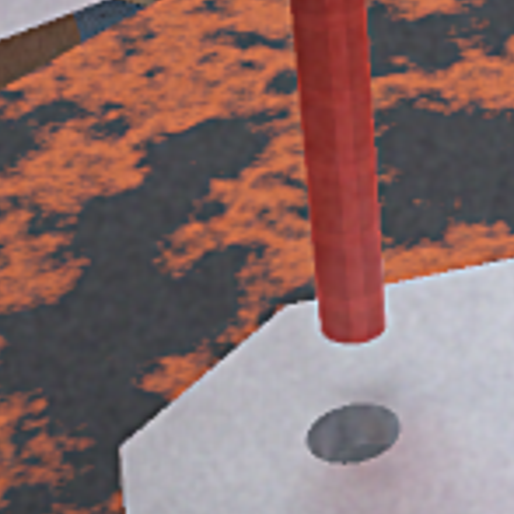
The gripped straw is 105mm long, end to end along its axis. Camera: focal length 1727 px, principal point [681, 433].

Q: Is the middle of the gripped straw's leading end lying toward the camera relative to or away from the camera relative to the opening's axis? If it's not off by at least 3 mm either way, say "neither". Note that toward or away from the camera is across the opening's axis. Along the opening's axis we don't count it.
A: Away
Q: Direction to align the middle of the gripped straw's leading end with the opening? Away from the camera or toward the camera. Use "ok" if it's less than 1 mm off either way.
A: Toward
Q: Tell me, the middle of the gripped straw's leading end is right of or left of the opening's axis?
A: Right
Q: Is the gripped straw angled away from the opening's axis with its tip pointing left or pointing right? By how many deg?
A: 7° left
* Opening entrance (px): [353, 433]
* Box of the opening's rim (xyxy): [306, 403, 400, 464]
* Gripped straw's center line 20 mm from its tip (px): [343, 203]
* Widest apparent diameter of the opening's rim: 96 px
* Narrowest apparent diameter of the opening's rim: 58 px
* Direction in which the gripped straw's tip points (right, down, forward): [-0.05, 0.79, 0.61]
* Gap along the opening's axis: 8.4 mm
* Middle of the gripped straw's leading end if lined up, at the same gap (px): [342, 386]
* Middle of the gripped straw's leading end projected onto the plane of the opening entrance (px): [363, 372]
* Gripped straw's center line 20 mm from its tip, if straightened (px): [326, 207]
